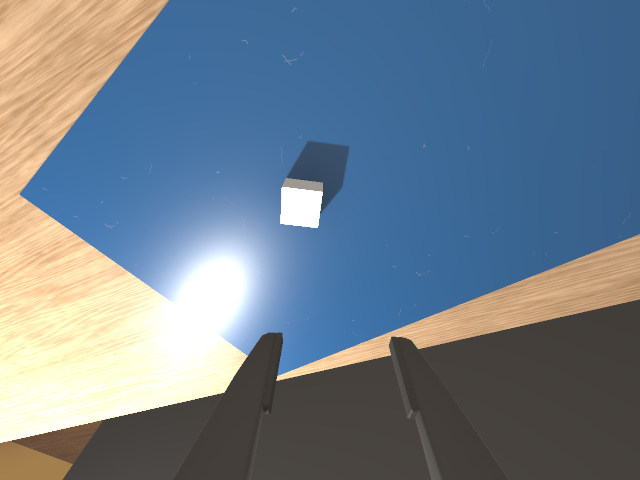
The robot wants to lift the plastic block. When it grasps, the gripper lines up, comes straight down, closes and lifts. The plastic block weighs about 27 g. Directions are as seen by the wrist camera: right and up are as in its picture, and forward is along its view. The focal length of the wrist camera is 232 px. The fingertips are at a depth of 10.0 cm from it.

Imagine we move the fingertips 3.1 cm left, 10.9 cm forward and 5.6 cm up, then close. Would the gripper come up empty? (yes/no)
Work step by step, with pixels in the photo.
Open fingertips: [267, 224] and [318, 226]
Their height above the table: 2.9 cm
Way in: clear.
Between the pads: nothing. They close 0.3 cm short of it.
Answer: yes

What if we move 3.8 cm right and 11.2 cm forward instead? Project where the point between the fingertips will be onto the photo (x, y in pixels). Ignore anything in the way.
[369, 286]

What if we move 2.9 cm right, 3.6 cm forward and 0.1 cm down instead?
[381, 314]

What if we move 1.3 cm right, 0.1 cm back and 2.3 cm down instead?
[366, 394]

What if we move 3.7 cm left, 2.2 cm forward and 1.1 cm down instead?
[263, 341]

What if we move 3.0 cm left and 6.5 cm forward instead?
[288, 299]

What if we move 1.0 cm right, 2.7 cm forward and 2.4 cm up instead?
[352, 274]

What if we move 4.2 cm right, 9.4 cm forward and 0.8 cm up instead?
[378, 281]

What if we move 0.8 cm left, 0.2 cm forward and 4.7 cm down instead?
[318, 442]
